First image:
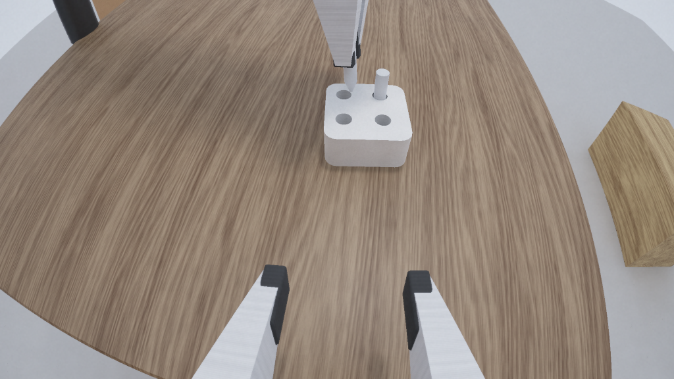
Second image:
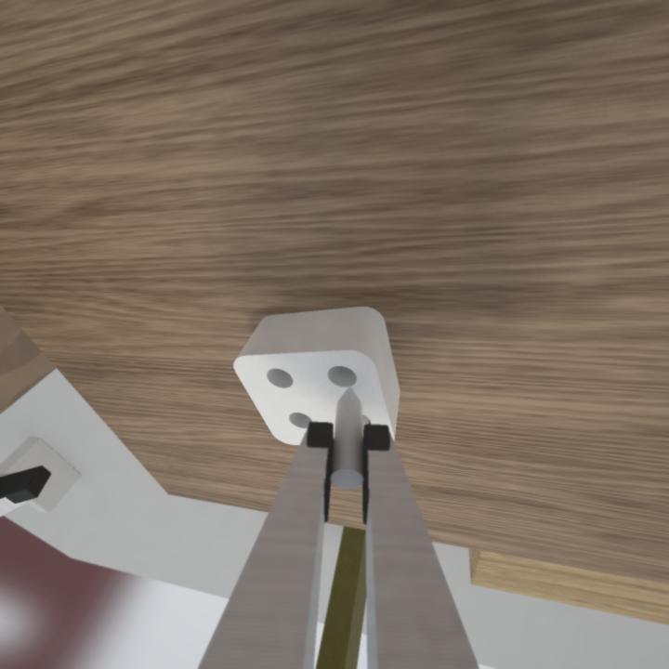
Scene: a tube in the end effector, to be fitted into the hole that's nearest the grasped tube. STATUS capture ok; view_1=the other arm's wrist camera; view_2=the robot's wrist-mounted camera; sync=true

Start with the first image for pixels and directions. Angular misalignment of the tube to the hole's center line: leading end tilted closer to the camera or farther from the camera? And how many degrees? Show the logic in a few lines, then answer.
Leading end at (351, 91)
10 mm back along its center line: (350, 78)
If it were straight, that would be at (351, 79)
The difference has a component of 1.6 px farther from the camera
At about 0.85 px/mm, that's 1.6 / 0.85 = 1.9 mm
Its tail end leans asin(1.9 / 10) = 11° that way, so its leading end points closer to the camera
Final answer: Closer, 11°
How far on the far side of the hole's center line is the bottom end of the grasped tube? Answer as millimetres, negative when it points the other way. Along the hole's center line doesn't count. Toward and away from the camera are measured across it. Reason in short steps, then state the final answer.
The first image: leading end at (351, 91), hole at (343, 94)
The second image: leading end at (349, 389), hole at (342, 376)
Let g be the gap along the axis, d the offset away from the first image's camera, and s the offset to the right in the first image
s ≈ 5.1 mm
In the first image it looks 2.5 mm out along the axis: 0.78 g + 0.62 d - 0.01 s = 2.5
In the second image it looks 4.0 mm across the axis (right is positive): 0.91 d + 0.41 s = 4.0
Solving: g = 1.6 mm, d = 2.1 mm
Final answer: 2.1
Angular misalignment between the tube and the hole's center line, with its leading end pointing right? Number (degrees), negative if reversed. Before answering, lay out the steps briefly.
Leading end at (351, 91)
10 mm back along its center line: (350, 78)
If it were straight, that would be at (351, 79)
The difference has a component of 1.2 px left
At about 1.49 px/mm, that's 1.2 / 1.49 = 0.8 mm
Its tail end leans asin(0.8 / 10) = 5° that way, so its leading end points right
Final answer: 5
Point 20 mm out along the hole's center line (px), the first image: (344, 70)
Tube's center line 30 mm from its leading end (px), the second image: (347, 460)
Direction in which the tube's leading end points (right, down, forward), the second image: [0.05, -0.54, 0.84]
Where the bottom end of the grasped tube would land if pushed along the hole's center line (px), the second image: (350, 386)
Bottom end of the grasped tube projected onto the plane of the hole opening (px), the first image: (351, 93)
